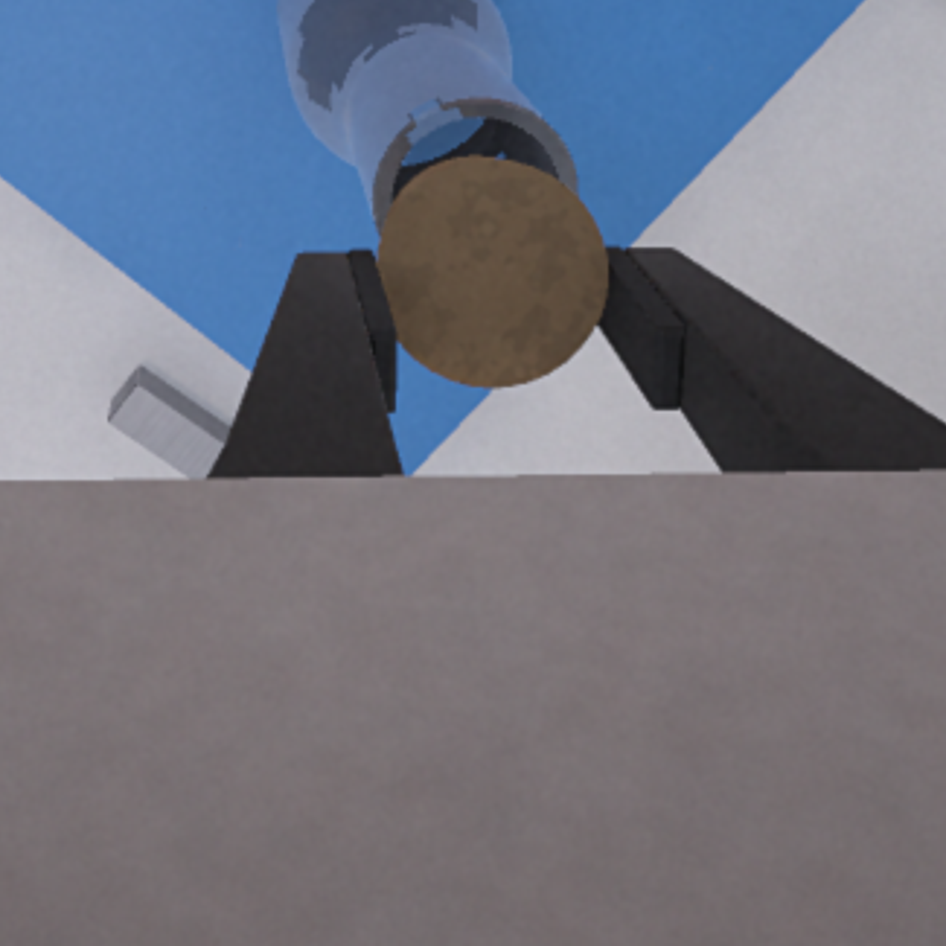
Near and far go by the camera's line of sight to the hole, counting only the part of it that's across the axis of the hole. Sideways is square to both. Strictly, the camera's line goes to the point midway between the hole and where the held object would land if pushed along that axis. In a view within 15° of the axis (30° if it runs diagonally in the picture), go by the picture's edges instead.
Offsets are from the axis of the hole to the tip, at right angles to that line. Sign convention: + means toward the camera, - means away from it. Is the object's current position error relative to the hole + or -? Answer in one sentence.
The error is -.
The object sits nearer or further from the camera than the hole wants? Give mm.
Further, 1.1 mm.
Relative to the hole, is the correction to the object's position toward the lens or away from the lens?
Toward the lens
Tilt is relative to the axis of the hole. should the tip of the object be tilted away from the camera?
no
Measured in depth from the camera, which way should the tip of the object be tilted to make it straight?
Toward the camera
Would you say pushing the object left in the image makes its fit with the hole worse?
Yes
